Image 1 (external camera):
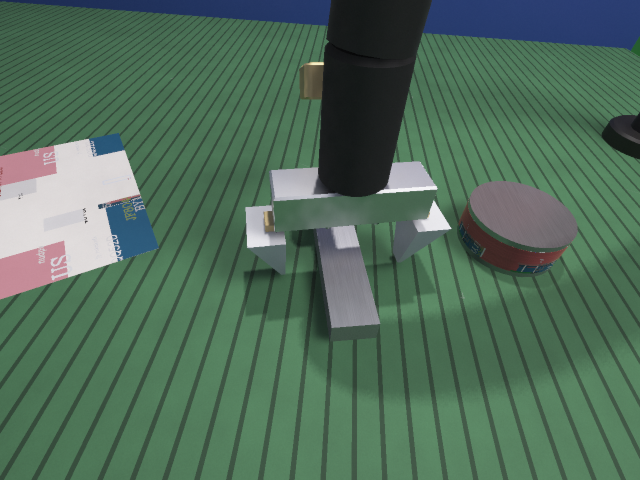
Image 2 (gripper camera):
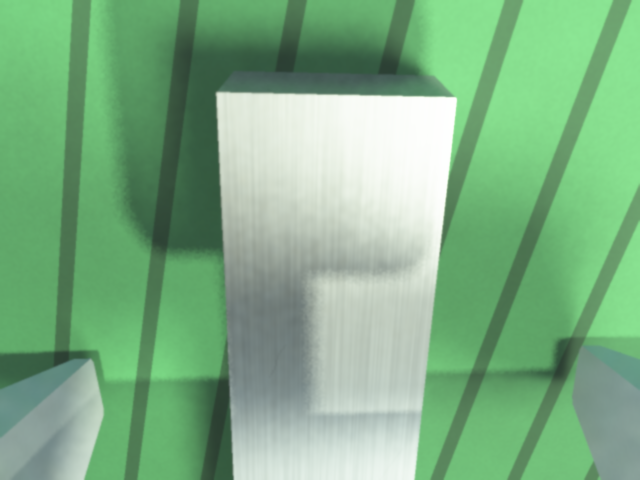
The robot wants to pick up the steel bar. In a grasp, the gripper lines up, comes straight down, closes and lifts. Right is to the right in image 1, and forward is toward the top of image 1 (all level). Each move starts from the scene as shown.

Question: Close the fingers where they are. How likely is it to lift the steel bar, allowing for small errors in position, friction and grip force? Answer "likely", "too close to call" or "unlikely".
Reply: likely

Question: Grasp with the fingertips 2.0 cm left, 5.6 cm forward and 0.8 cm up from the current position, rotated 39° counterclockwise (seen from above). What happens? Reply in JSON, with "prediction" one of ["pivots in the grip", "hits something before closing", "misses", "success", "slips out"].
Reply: {"prediction": "slips out"}

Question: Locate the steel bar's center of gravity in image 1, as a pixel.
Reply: (340, 263)
